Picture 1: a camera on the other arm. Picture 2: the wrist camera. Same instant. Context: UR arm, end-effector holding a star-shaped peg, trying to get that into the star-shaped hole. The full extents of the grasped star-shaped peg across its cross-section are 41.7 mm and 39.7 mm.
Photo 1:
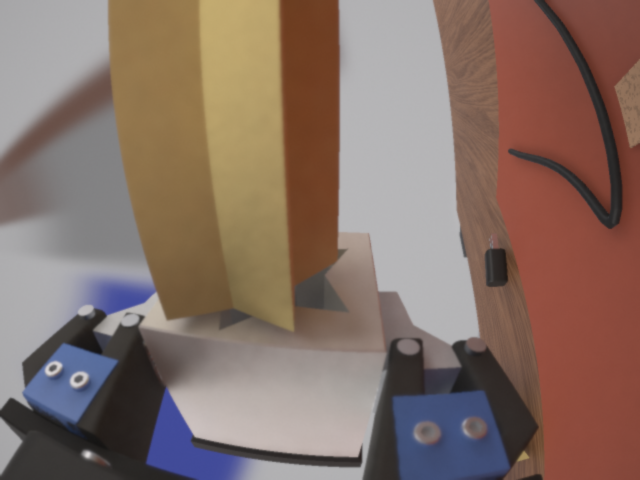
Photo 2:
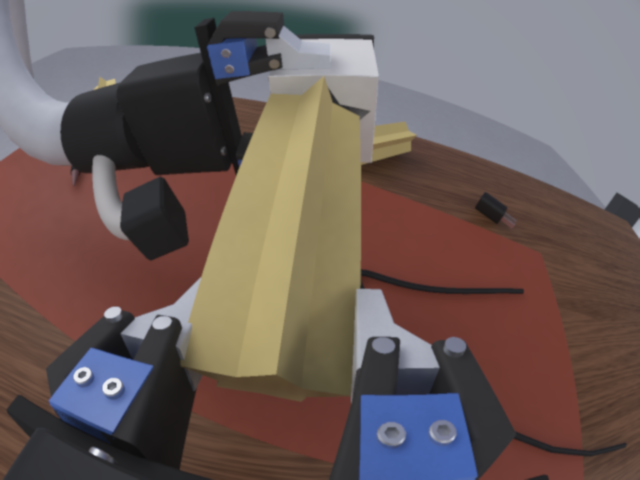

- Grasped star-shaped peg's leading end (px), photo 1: (247, 274)
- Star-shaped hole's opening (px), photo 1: (273, 272)
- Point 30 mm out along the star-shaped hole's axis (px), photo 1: (266, 151)
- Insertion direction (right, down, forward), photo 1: [0.00, 0.89, 0.45]
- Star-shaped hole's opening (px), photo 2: (324, 122)
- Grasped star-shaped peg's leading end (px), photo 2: (312, 116)
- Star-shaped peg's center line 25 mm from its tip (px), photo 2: (305, 148)
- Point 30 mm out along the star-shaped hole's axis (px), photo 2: (319, 162)
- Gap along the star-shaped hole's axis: 2.6 mm
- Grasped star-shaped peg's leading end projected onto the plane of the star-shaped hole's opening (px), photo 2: (312, 113)
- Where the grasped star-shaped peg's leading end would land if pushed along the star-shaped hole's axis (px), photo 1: (248, 283)
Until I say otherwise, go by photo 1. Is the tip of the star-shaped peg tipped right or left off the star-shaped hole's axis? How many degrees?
1.1 degrees right
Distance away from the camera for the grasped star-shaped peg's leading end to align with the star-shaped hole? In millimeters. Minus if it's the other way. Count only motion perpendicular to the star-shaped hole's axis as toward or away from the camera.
3.8
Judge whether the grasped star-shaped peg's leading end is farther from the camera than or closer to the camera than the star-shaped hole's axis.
Closer
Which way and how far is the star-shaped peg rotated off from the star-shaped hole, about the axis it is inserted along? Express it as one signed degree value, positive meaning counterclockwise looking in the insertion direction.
-16.7°
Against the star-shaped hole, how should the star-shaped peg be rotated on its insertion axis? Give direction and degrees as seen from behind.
Anticlockwise 16.7°
